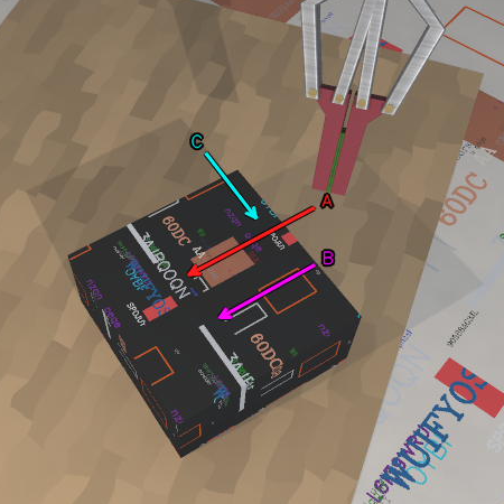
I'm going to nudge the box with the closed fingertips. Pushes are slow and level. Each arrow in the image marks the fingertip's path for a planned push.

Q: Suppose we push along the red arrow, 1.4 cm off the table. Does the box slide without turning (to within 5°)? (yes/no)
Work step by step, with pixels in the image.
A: The push goes from (313, 208) to (189, 274).
In the image, it goes mostly left.
The center of mass is at (210, 308). Projected to the push's height, it's at (210, 319).
The push's line passes above the center of mass.
Pushing left, above the center of mass, turns it counterclockwise.
Answer: no
